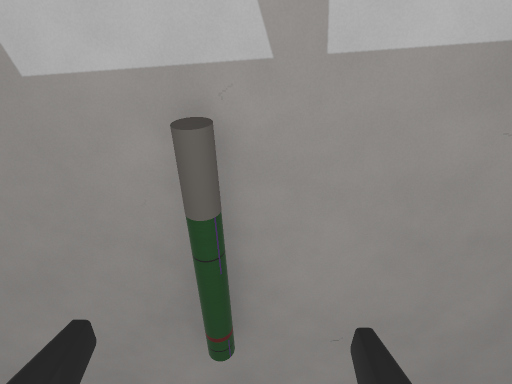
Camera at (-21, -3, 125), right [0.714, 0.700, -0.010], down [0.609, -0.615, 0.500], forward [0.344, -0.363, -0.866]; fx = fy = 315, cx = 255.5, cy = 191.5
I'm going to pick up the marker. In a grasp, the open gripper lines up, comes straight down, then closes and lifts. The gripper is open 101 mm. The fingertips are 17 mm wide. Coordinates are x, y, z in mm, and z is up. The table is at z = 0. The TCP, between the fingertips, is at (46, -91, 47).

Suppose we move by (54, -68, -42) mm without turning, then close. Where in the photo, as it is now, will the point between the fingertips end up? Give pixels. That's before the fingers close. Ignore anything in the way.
(223, 362)

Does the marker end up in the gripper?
No.

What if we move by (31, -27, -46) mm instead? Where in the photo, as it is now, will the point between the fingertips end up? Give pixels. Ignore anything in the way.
(241, 308)
